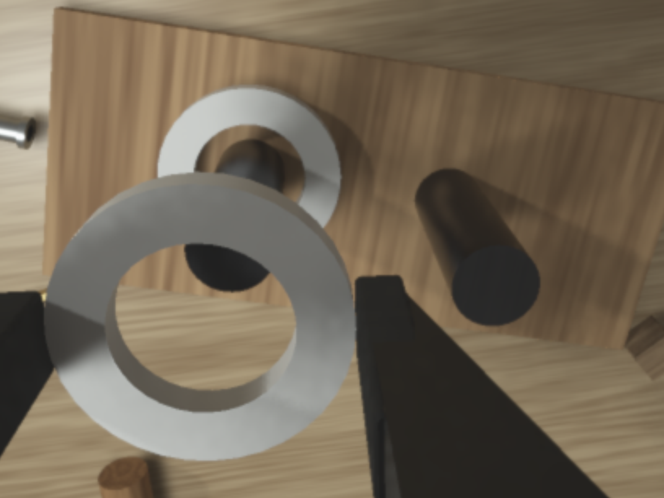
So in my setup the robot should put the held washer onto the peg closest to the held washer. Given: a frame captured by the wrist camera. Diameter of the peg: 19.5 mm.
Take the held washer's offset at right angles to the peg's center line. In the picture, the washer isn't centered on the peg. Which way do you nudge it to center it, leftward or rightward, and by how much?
Rightward, 1.3 mm
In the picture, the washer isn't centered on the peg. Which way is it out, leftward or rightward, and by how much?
Leftward, 1.3 mm
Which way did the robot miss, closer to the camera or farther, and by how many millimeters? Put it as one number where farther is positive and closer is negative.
-0.7 mm
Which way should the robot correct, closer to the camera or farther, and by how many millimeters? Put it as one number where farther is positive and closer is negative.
+0.7 mm
